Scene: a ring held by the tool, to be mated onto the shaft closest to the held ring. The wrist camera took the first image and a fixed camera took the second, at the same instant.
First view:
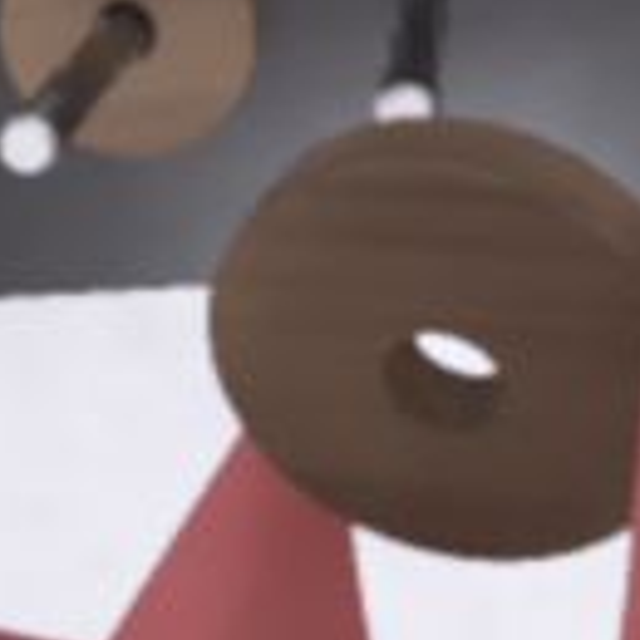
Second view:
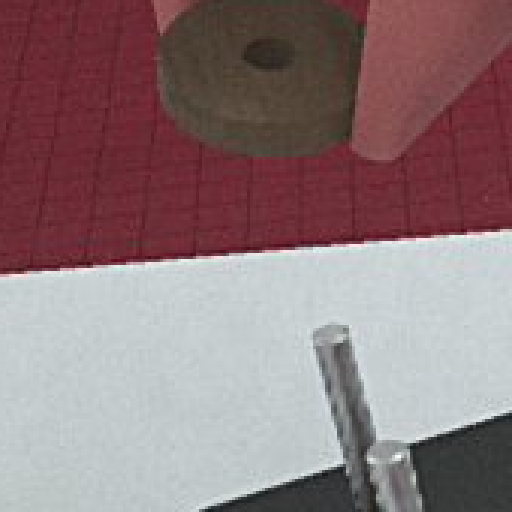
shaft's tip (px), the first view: (405, 119)
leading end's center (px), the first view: (467, 326)
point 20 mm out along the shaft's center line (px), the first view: (394, 188)
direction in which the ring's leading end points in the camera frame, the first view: [0.25, -0.58, 0.77]
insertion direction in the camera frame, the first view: [0.00, -0.43, 0.90]
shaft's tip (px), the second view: (329, 332)
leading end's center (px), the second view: (270, 88)
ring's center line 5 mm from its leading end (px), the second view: (270, 65)
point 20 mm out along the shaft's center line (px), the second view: (304, 236)
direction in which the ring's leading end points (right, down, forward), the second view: [-0.13, 0.70, 0.70]
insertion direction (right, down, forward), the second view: [0.13, 0.82, 0.56]
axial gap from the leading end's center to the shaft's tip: 45.8 mm
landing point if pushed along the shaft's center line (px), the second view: (329, 311)
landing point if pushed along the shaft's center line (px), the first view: (472, 129)
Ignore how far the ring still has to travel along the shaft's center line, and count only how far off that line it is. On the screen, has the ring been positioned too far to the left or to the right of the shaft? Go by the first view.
It has been positioned too far to the right.
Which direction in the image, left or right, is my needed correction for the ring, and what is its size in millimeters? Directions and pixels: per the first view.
Left, 7.3 mm
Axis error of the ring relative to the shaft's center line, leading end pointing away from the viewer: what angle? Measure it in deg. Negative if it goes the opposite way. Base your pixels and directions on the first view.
-12.6
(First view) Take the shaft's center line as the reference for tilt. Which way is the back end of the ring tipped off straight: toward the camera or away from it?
The back end is tipped away from the camera.
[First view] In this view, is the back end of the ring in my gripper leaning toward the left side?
Yes
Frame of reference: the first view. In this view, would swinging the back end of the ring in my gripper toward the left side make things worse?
Yes
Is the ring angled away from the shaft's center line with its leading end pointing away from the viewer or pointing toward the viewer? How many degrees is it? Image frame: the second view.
14.2° away
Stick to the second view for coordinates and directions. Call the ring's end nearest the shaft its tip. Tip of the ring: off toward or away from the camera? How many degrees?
Away, 14.2°
